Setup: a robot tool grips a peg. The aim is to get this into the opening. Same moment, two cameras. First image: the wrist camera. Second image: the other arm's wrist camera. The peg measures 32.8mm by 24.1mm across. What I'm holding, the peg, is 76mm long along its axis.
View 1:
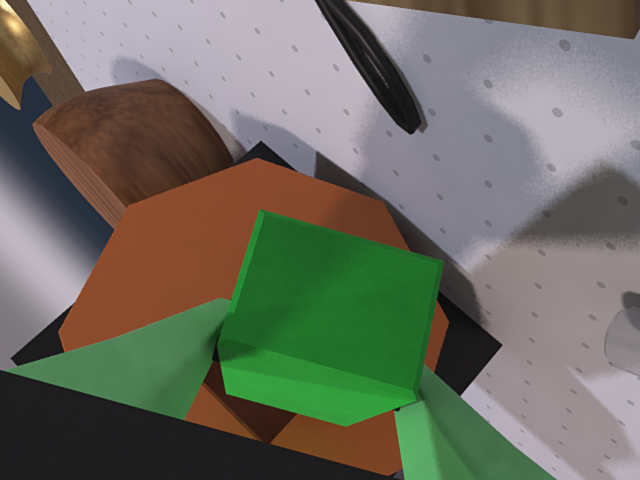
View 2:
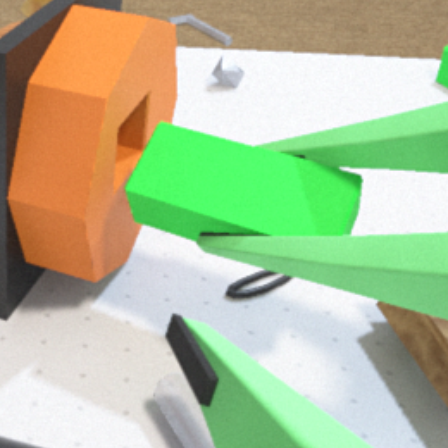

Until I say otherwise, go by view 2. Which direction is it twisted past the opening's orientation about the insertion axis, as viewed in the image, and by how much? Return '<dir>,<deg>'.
counterclockwise,29
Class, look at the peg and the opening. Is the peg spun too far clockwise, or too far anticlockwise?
anticlockwise
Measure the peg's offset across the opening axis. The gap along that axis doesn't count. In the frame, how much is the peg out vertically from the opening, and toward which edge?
10.5 mm, toward the bottom edge
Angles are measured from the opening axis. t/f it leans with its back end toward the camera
true
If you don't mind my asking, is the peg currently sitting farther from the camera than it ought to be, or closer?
closer
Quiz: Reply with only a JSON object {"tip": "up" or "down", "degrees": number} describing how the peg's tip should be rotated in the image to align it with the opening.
{"tip": "down", "degrees": 3}
